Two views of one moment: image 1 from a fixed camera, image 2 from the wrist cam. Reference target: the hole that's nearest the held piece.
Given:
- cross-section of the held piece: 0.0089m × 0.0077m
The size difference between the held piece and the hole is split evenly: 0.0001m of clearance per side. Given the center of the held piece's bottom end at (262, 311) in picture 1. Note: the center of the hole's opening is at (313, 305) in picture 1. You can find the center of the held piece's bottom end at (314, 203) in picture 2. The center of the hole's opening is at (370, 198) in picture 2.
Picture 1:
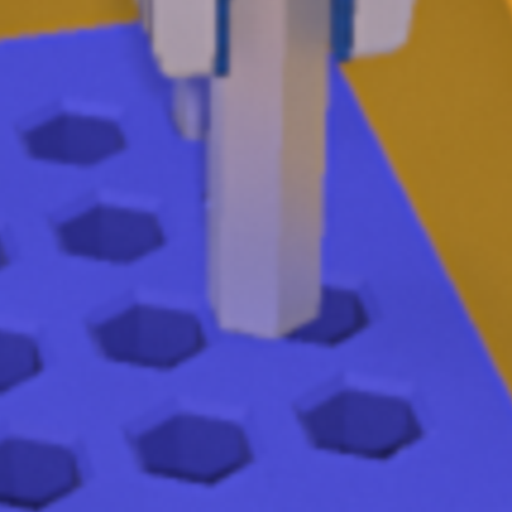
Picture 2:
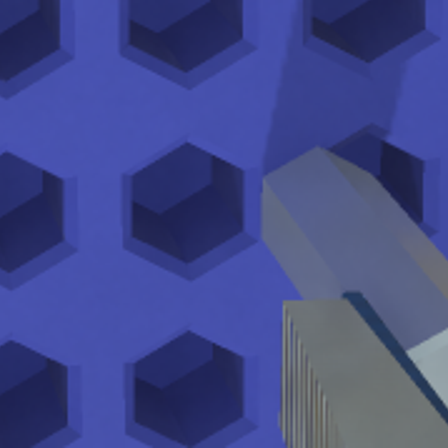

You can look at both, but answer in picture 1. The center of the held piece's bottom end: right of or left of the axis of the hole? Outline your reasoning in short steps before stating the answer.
Tip at (262, 311), hole at (313, 305)
Gap along the axis ≈ 0.2 mm
Pushed straight in, it lands at (262, 312)
Its miss has a component of 50.8 px left
Scale that way ≈ 13.08 px/mm
Offset = 50.8 / 13.08 = 3.9 mm
Answer: Left
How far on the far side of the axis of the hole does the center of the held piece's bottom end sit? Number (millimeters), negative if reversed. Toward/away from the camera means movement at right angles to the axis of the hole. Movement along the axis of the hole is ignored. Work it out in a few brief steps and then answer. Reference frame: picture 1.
Picture 1: tip at (262, 311), hole at (313, 305)
Picture 2: tip at (314, 203), hole at (370, 198)
Let g be the gap along the axis, d the offset away from picture 1's camera, and s the offset to the right in picture 1
s ≈ -3.9 mm
In picture 1 it looks -0.6 mm out along the axis: 0.82 g + 0.57 d + 0.01 s = -0.6
In picture 2 it looks -2.1 mm out along the axis: 0.45 g - 0.53 d + 0.72 s = -2.1
Solving: g = 0.2 mm, d = -1.2 mm
Answer: -1.2
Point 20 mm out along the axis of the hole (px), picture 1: (322, 77)
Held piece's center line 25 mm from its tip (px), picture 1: (269, 21)
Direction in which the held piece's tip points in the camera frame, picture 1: [0.04, 0.76, 0.65]
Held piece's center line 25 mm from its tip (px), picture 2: (430, 352)
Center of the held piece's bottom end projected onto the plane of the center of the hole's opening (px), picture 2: (313, 202)
